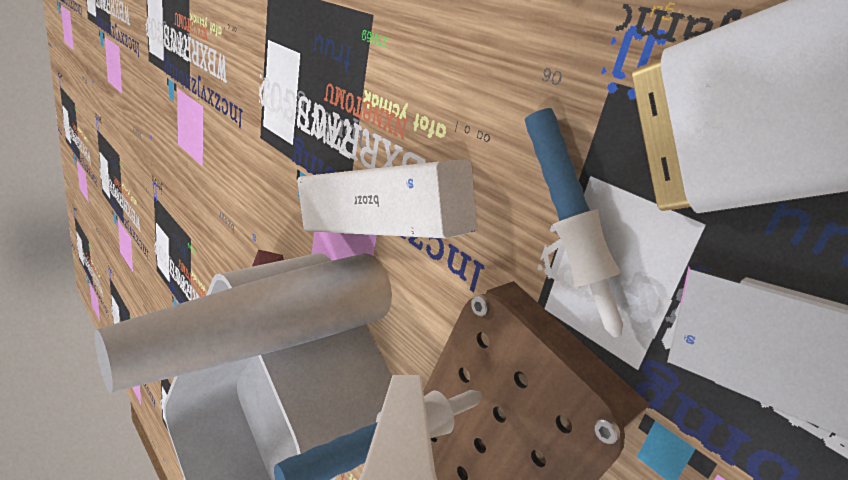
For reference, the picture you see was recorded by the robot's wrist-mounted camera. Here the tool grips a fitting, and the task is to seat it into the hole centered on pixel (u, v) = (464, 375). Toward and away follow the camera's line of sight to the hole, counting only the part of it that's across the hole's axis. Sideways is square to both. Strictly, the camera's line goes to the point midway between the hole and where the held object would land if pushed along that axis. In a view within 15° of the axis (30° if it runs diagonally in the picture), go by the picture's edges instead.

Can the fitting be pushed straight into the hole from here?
No. Swing the fitting's rear end 4 degrees toward the bottom of the picture and 4 degrees nearer to the camera, pivoting on its leading end. Move the fitting 7.2 mm toward the top of the picture and 8.2 mm further from the camera. Then push it straight in.
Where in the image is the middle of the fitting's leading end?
(479, 394)
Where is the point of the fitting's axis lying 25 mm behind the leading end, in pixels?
(411, 424)
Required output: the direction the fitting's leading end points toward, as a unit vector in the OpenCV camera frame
[0.80, -0.14, 0.59]
